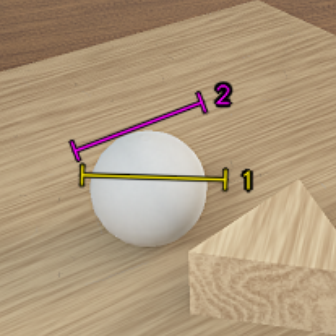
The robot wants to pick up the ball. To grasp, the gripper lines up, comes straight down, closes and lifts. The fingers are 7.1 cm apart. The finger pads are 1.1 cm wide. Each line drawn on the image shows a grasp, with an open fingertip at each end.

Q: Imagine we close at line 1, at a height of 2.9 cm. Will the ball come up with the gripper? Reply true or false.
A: true
